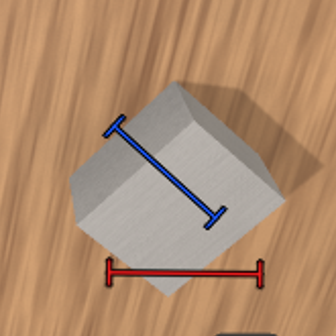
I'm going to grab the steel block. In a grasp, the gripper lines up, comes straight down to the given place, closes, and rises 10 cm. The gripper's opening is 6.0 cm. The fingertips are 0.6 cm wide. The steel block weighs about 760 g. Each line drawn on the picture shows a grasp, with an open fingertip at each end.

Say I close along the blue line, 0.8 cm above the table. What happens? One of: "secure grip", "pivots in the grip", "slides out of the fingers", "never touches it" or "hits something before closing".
secure grip
